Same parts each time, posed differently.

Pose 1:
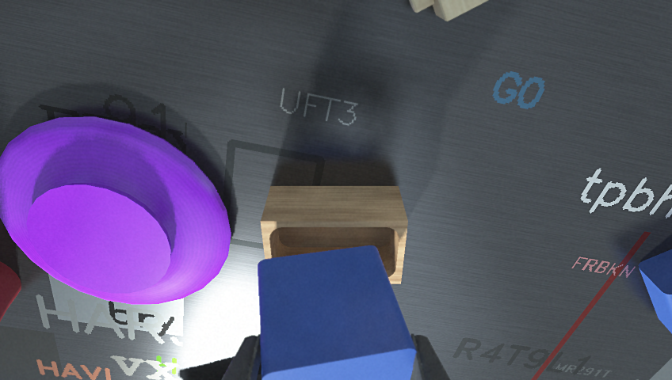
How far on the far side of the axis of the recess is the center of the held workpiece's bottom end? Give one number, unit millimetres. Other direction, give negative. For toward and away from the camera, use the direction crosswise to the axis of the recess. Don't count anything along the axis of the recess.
2.8
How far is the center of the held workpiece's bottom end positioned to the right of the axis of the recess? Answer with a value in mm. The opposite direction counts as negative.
-5.6
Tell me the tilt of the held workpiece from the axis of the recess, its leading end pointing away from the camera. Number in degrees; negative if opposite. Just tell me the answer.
-6
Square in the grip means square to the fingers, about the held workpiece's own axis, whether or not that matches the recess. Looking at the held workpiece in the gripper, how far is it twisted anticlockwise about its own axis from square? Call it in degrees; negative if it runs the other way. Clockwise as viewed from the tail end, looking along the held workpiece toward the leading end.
-1
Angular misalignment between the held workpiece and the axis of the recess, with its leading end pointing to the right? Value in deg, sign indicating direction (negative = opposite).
-11

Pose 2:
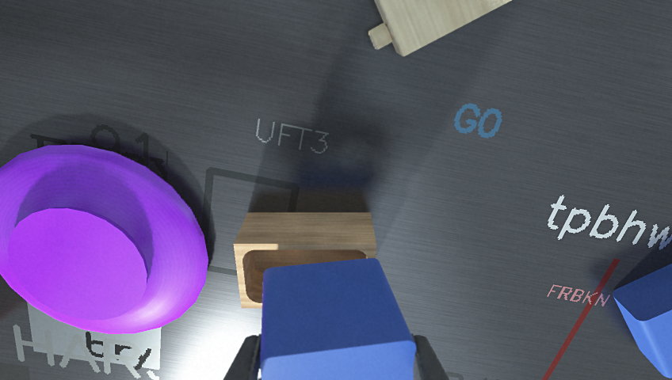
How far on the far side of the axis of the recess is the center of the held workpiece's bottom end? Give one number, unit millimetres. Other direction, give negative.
-0.7
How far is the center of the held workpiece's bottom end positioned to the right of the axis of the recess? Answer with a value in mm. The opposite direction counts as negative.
6.8
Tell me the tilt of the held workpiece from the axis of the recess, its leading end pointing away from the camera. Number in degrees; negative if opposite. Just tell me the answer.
1
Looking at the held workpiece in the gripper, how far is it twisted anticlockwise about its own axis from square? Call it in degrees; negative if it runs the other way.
1
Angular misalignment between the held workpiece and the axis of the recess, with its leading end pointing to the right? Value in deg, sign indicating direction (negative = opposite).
-8

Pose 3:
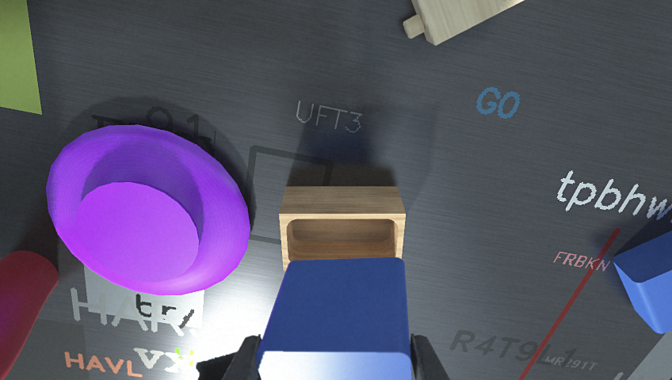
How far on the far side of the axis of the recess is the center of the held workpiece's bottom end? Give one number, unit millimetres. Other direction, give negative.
-1.8
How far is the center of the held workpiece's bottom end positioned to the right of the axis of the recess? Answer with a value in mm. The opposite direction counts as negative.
1.5
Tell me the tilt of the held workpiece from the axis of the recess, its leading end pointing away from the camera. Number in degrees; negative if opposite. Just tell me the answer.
0
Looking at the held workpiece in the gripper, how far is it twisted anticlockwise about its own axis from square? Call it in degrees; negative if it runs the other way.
8
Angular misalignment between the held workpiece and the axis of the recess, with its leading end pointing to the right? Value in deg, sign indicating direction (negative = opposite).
7

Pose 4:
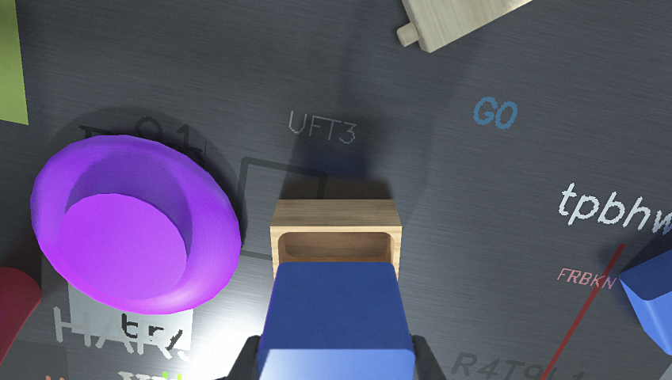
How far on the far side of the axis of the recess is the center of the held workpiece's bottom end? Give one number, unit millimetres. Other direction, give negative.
0.0
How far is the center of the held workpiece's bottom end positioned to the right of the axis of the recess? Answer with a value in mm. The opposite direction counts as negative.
0.0
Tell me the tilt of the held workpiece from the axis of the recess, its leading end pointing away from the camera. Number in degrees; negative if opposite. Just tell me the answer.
0
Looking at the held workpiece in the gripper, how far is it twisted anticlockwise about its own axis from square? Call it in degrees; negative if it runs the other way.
0
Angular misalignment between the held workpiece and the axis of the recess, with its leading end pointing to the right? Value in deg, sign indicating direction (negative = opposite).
0

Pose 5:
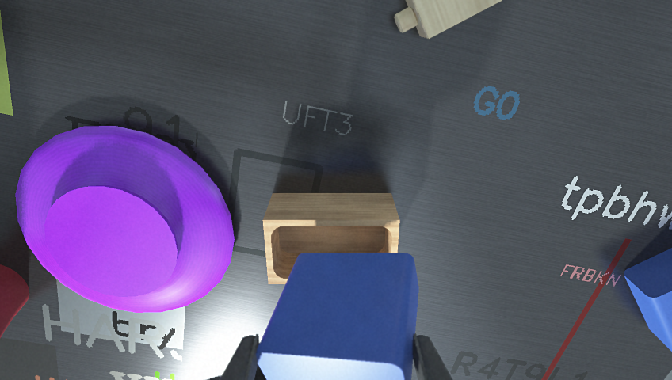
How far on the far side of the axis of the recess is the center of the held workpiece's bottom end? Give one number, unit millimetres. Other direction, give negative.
-0.7
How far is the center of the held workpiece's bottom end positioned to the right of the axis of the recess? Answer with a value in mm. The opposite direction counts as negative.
9.8
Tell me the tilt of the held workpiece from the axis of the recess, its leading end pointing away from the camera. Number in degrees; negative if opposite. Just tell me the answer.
-11
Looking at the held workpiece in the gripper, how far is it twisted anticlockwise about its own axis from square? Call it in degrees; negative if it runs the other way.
13
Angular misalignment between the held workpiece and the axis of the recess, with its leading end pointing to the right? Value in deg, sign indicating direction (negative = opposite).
14

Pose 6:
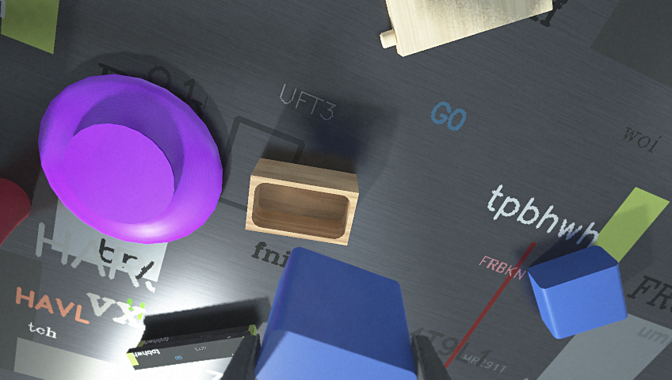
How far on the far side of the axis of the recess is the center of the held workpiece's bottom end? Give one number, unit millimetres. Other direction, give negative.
1.3
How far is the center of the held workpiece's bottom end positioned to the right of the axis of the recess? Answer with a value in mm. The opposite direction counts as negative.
19.3
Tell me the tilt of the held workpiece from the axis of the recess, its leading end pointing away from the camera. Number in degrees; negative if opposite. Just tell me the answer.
0
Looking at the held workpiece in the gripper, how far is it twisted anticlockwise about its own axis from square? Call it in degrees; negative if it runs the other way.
-22
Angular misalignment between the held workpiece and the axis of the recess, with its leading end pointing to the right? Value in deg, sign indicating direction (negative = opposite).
2

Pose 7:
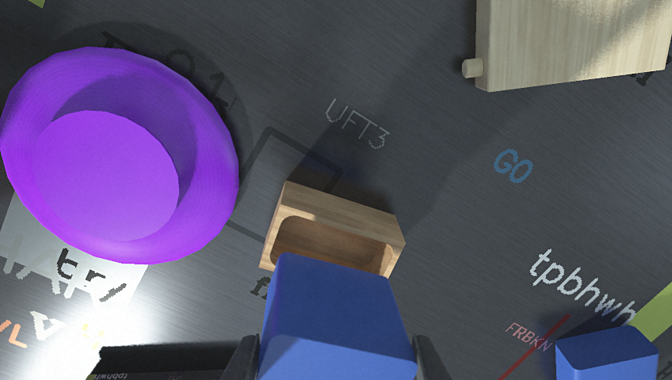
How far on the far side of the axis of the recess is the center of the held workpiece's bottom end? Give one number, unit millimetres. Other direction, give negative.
4.0
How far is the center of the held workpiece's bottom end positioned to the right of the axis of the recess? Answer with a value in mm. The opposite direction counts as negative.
-1.7
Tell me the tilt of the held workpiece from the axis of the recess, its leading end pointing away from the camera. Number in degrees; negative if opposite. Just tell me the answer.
1
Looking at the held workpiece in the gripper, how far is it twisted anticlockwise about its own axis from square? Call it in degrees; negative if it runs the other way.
-19
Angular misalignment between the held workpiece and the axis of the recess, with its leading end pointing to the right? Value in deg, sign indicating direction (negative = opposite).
-2
